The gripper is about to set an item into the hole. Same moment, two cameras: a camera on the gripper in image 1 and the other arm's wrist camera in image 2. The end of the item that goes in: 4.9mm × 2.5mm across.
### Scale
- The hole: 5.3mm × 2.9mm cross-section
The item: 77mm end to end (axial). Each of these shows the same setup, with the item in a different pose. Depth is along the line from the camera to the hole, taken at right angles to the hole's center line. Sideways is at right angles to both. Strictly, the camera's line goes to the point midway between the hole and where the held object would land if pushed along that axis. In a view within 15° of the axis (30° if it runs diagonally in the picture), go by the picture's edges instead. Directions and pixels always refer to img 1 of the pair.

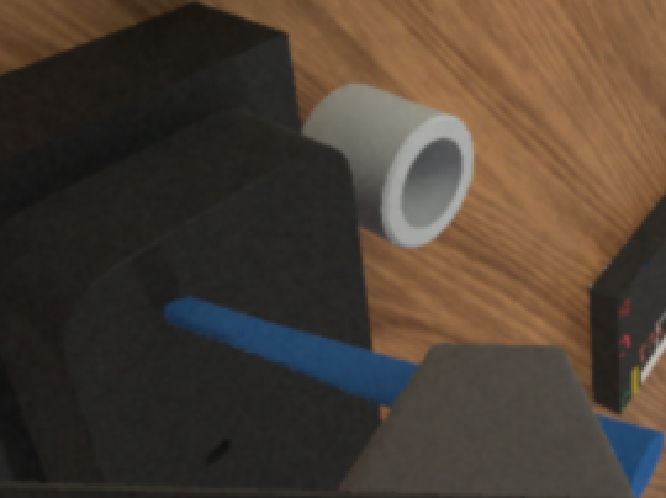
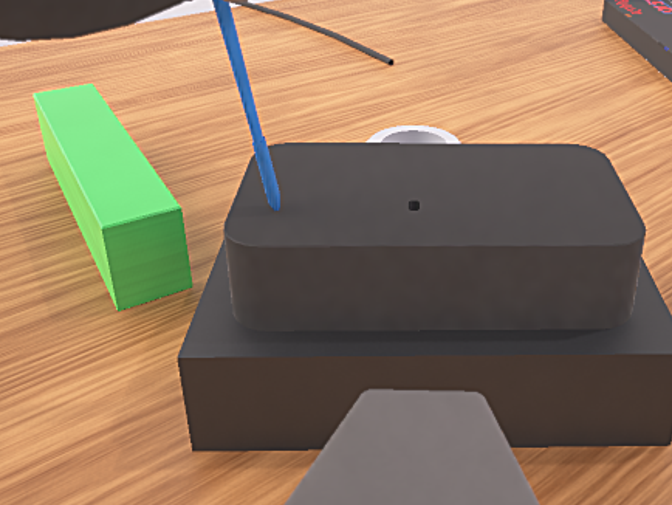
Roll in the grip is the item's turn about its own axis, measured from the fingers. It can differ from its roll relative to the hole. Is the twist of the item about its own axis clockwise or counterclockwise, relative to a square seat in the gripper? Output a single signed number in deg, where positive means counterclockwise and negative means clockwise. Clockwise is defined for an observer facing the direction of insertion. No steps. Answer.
0.8

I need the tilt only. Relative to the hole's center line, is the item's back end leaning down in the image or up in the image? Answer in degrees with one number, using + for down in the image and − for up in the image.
-8.3
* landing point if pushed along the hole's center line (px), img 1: [168, 306]

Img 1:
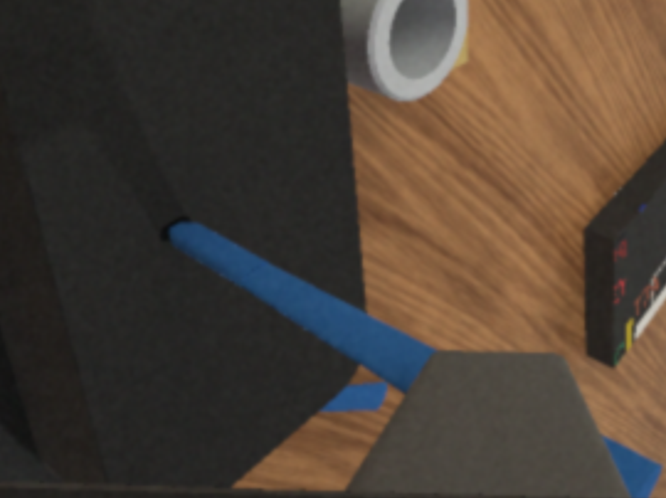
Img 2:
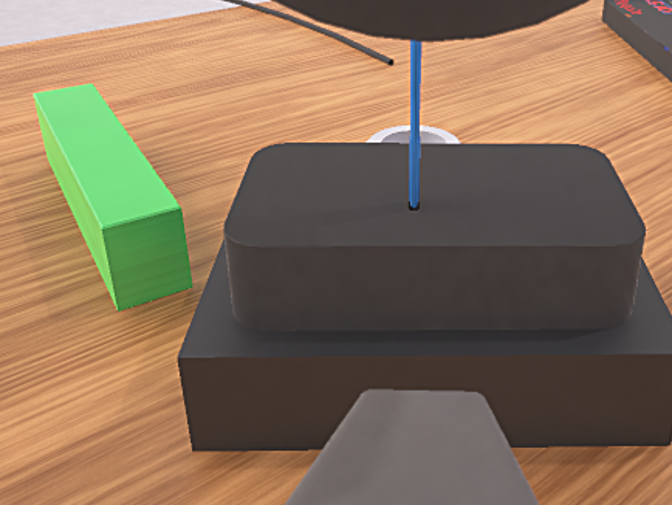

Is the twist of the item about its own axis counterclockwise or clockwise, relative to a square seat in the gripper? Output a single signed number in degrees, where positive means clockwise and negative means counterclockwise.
0.0

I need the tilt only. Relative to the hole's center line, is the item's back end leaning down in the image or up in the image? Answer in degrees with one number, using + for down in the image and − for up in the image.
0.0
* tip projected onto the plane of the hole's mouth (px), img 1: [175, 228]

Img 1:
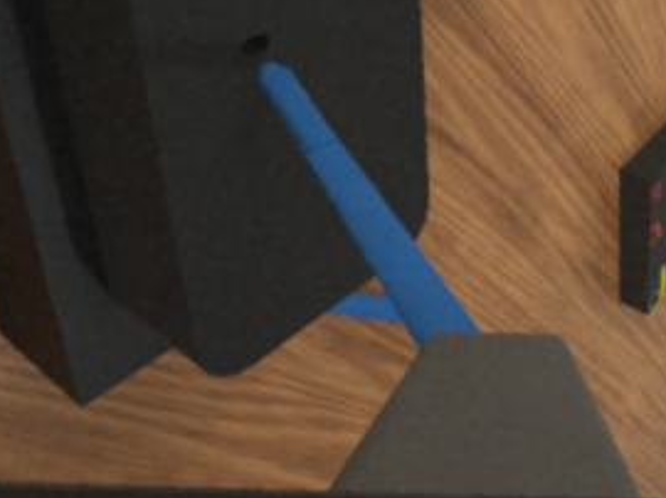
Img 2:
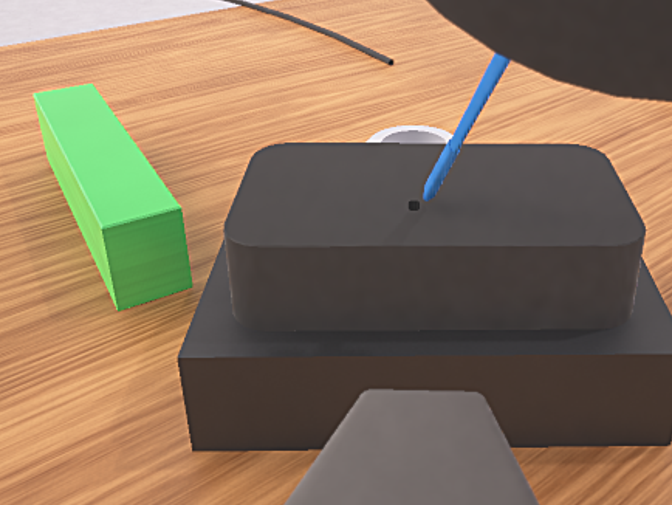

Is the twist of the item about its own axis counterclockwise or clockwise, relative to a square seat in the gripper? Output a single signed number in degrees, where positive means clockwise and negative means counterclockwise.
-2.4

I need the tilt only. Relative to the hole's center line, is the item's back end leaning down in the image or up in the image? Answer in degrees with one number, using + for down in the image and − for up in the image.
25.1
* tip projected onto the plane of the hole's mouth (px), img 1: [258, 63]

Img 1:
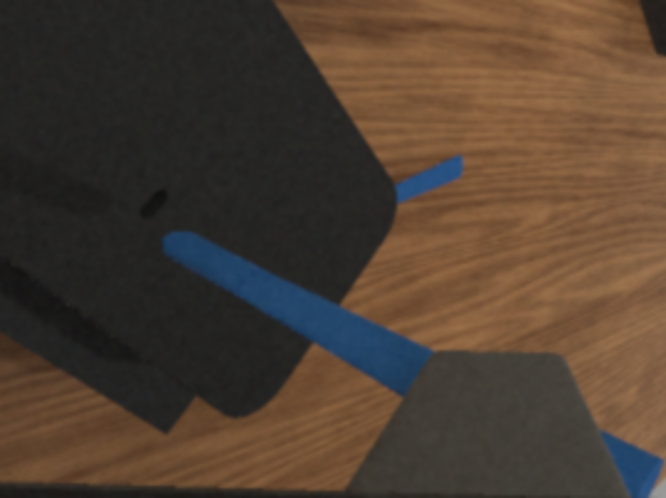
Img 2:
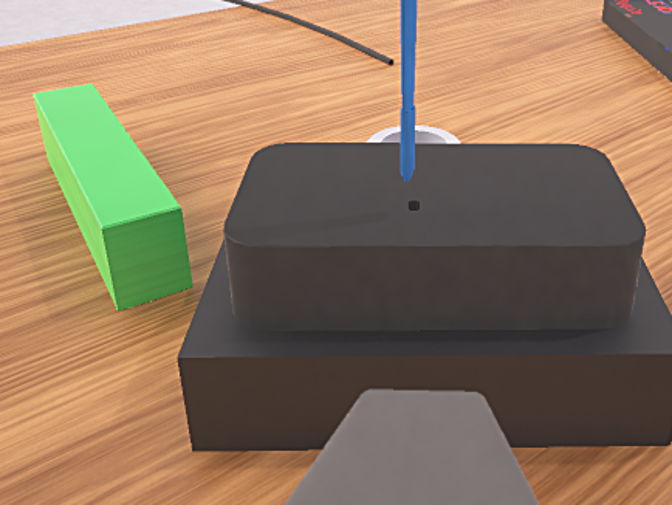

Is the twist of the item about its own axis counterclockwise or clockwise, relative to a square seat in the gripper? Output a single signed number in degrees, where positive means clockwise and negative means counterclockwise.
-2.7

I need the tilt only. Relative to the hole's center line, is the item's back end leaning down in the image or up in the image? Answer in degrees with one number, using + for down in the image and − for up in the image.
-0.7
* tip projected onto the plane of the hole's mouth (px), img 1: [131, 217]
